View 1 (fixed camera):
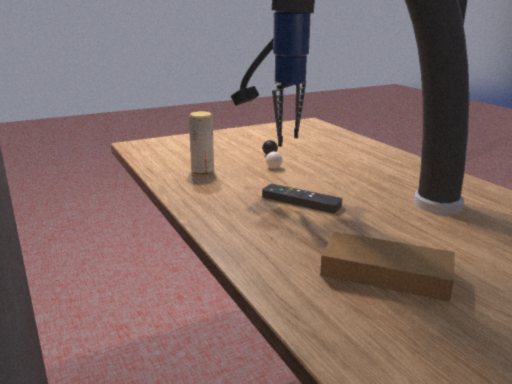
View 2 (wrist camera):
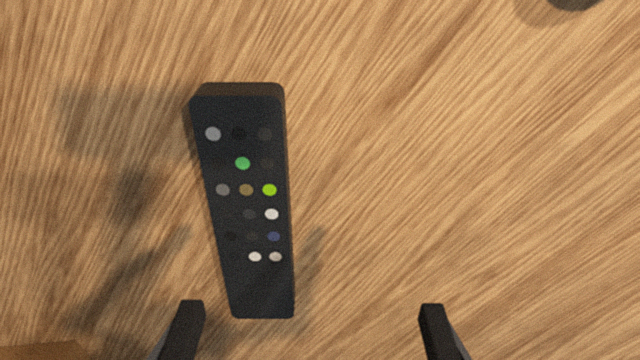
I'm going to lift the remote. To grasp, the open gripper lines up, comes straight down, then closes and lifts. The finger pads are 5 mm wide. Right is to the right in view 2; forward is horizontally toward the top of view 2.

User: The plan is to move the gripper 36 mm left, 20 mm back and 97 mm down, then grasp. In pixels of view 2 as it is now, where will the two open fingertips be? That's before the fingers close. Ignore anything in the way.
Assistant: (188, 178) and (305, 180)

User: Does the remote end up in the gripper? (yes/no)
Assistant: yes

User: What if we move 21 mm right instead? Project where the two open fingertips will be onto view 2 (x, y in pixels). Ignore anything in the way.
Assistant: (279, 307) and (492, 310)
